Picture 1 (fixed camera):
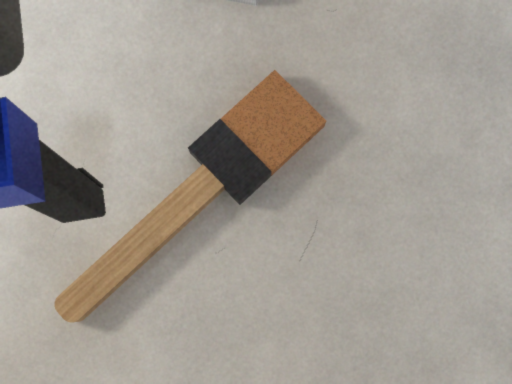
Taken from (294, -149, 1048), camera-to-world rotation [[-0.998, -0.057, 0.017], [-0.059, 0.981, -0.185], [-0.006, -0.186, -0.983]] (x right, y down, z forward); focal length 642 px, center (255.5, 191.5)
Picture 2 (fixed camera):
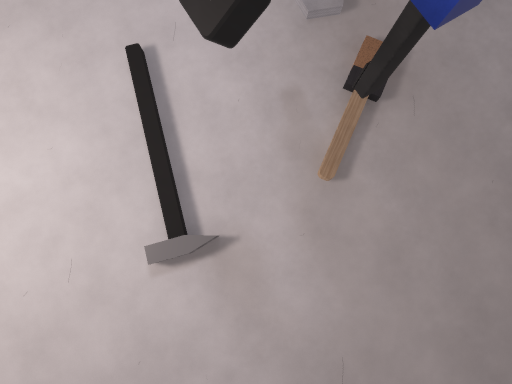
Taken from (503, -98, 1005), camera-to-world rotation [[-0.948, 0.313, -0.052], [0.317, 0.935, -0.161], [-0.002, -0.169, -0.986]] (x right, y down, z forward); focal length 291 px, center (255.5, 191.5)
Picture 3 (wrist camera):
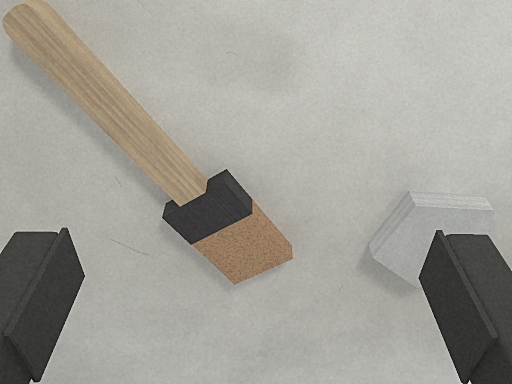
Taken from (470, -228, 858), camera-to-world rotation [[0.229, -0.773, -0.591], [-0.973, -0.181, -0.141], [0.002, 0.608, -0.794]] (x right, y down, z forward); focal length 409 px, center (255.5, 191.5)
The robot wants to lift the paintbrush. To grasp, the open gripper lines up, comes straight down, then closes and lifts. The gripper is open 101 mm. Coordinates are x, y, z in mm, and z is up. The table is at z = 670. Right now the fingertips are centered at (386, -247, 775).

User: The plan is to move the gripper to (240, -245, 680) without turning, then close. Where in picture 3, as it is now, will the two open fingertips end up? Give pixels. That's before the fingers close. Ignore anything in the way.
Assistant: (127, 297) and (275, 298)

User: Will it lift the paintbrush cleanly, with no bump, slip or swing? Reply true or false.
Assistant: false
